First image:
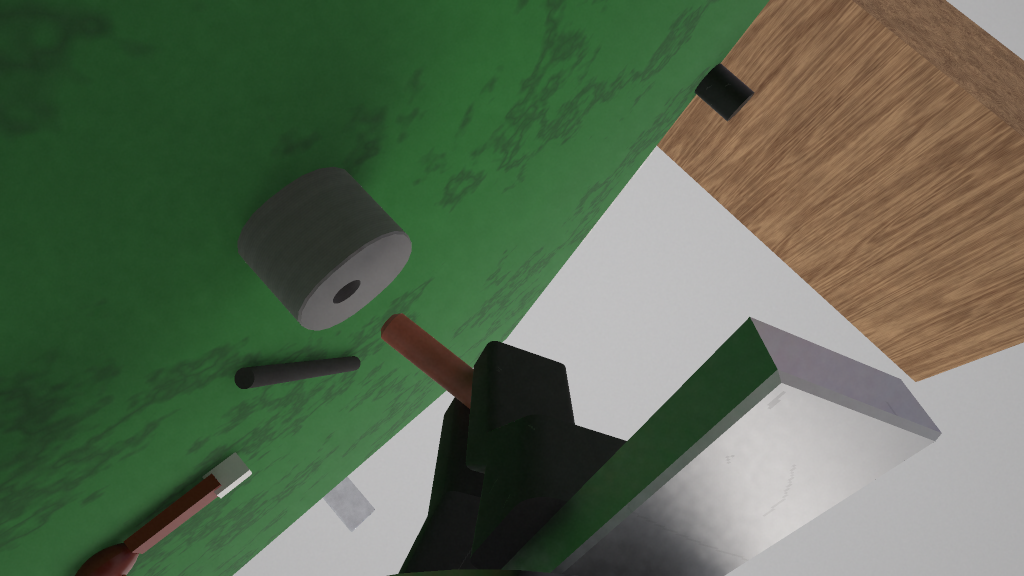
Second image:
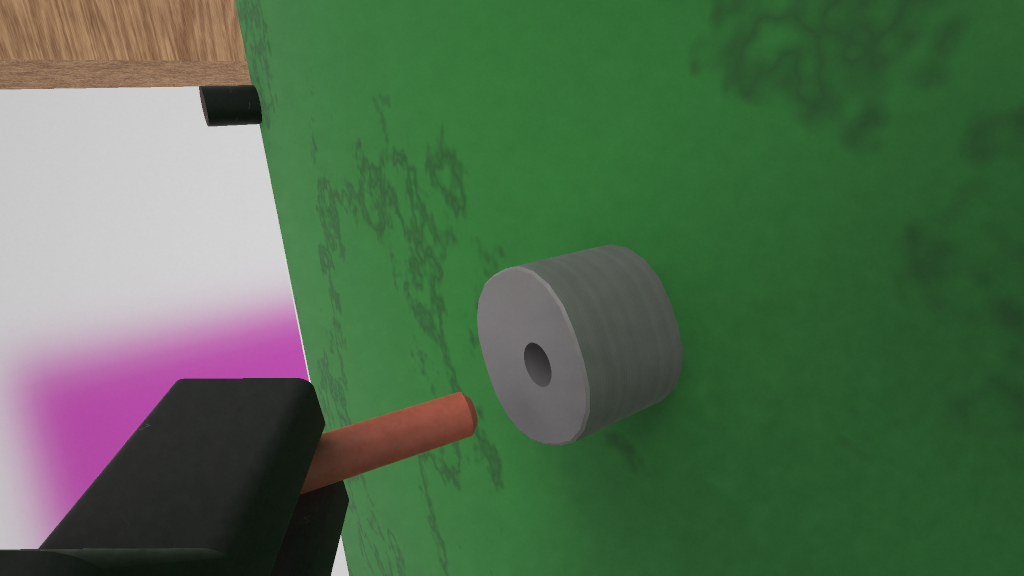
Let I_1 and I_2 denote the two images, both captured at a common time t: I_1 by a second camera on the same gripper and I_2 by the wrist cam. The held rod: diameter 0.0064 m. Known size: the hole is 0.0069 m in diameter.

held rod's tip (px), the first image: (388, 322)
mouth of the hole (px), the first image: (346, 291)
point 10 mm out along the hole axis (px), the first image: (378, 326)
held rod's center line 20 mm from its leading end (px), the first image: (468, 385)
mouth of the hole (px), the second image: (537, 364)
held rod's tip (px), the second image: (472, 411)
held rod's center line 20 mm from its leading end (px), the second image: (325, 458)
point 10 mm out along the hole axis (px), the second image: (480, 385)
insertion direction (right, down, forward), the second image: [0.83, -0.21, 0.52]
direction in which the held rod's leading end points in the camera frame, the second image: [0.90, -0.21, 0.38]
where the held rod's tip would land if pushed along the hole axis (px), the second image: (537, 386)
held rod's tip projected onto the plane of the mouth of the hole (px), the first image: (350, 281)
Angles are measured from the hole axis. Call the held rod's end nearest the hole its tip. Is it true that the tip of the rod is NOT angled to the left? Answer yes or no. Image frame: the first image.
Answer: no
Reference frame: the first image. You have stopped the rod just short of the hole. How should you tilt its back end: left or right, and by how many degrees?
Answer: Left, 9°
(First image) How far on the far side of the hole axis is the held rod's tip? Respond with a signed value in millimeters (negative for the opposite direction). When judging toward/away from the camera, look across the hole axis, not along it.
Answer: -3
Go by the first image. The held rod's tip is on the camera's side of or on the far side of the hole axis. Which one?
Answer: camera's side
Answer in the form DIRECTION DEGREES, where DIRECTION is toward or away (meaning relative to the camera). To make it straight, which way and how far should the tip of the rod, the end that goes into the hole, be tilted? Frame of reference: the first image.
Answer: away 2
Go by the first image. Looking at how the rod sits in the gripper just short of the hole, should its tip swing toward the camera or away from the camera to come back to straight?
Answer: Its tip should swing 2° away from the camera.
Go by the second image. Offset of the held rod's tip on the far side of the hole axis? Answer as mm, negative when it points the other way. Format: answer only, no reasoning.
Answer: 2
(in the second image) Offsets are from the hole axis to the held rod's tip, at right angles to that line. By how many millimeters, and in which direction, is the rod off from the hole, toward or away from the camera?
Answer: 2 mm away from the camera
